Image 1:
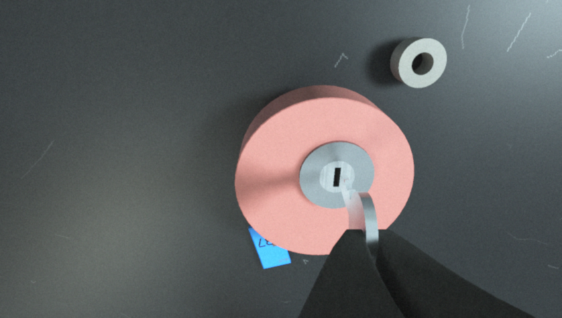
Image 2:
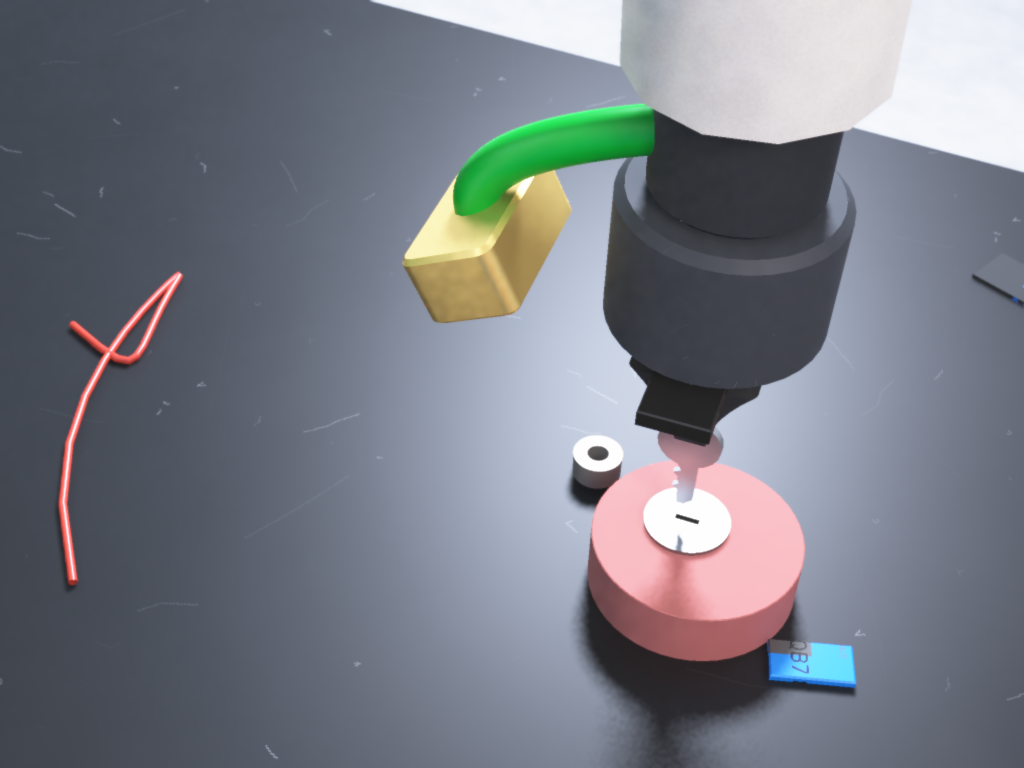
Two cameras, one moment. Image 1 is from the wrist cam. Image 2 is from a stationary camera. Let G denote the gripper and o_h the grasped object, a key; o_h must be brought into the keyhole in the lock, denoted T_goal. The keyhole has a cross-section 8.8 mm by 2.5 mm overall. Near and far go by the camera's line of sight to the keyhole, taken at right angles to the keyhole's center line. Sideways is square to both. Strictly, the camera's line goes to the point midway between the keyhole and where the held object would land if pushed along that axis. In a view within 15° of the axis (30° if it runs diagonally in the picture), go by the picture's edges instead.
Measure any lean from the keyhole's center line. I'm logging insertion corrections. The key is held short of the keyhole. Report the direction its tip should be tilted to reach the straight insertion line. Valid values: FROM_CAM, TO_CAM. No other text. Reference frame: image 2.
TO_CAM

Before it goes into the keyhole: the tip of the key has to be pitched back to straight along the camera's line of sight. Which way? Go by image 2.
Toward the lens

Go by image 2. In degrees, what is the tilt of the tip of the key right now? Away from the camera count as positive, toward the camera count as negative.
+2°

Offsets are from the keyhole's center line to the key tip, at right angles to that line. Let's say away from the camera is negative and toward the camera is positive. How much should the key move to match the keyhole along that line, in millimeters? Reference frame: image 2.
+1 mm

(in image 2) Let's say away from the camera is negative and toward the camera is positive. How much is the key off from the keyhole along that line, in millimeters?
-1 mm

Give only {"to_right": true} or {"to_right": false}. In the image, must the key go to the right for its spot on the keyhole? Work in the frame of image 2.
{"to_right": true}
